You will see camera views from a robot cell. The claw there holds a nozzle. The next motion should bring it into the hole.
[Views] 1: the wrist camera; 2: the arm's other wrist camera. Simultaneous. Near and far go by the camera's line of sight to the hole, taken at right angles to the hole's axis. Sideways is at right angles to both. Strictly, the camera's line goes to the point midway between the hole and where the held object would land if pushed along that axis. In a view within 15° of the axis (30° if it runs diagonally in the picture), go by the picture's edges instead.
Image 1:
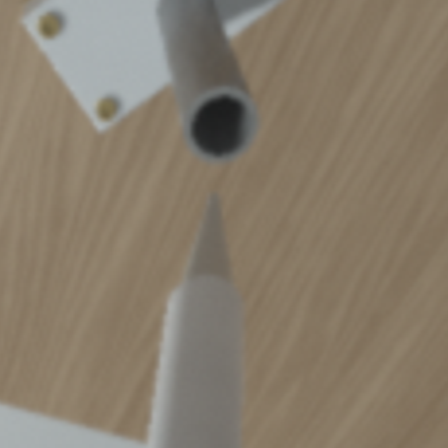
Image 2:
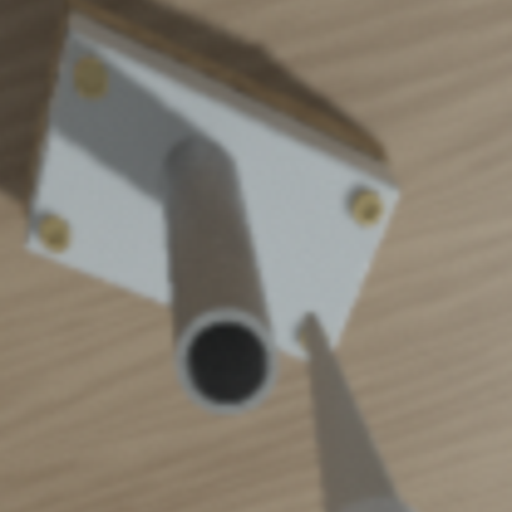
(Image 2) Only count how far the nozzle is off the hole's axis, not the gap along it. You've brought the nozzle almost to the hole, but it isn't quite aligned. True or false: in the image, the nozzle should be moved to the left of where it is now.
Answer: True
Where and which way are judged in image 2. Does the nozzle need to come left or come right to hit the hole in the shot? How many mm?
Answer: Left, 13.9 mm
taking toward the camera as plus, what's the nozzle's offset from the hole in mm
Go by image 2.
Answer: +4.9 mm
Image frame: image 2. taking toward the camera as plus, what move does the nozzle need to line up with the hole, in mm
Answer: -4.9 mm
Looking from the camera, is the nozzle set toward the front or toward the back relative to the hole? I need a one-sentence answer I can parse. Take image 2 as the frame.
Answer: It is set toward the front.
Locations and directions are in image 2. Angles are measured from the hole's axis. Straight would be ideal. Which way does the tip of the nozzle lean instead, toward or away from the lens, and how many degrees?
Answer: Toward the lens, 9°
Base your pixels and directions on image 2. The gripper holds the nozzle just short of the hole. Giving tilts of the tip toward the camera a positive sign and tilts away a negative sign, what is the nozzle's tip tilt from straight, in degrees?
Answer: +9°
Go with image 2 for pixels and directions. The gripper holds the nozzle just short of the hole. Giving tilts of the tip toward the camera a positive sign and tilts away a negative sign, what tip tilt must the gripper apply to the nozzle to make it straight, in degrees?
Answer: -9°
